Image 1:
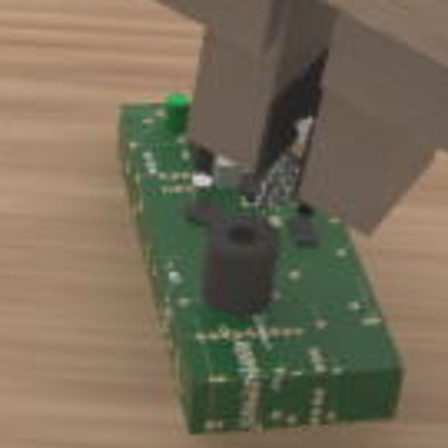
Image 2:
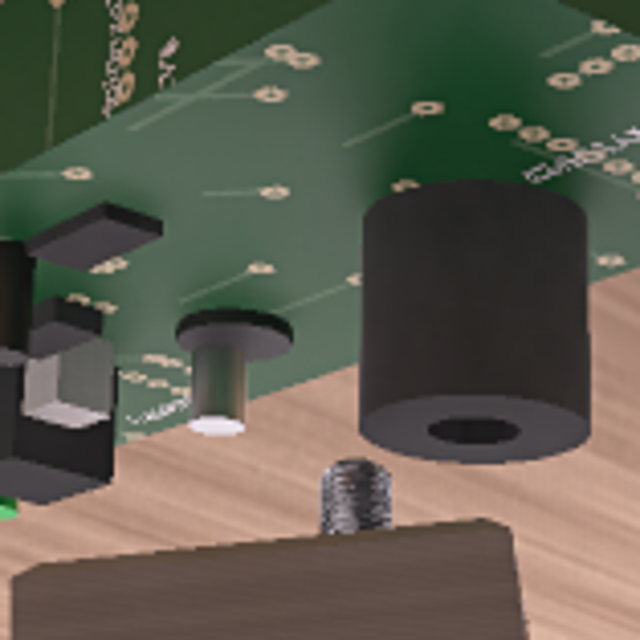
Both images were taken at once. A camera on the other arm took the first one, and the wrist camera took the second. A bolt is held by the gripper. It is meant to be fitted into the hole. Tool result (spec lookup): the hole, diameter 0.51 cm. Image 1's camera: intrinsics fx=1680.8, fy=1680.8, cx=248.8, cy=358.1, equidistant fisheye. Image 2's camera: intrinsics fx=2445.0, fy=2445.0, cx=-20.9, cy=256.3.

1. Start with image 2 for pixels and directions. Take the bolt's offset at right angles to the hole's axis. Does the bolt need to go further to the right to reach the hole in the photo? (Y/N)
Y
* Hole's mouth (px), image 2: [473, 431]
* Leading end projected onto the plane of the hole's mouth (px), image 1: [265, 218]
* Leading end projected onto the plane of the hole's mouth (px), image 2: [357, 428]
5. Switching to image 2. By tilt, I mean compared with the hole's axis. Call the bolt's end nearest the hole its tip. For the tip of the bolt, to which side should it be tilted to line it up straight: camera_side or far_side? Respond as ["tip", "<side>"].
["tip", "camera_side"]
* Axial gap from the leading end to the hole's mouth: 3 mm
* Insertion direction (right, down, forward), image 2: [0.07, -0.93, 0.36]
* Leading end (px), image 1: [266, 204]
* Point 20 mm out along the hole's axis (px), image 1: [253, 135]
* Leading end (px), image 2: [356, 479]
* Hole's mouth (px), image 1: [242, 235]
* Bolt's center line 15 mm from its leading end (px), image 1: [302, 149]
